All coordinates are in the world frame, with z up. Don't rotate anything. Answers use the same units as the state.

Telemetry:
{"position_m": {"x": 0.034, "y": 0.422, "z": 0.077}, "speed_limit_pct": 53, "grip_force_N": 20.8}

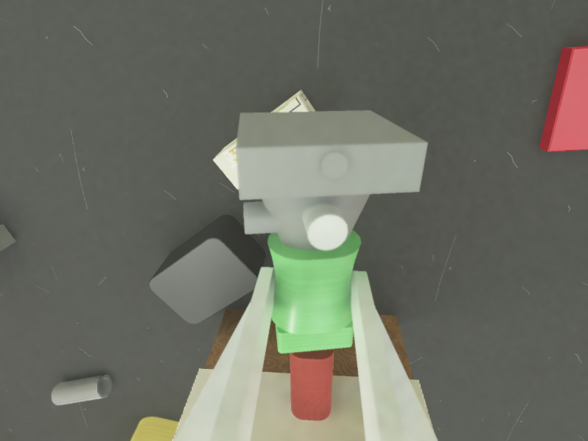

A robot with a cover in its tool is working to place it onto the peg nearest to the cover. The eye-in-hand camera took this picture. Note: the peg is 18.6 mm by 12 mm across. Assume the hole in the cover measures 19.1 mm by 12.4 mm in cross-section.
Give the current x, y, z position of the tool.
{"x": 0.034, "y": 0.422, "z": 0.077}

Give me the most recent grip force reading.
20.8 N
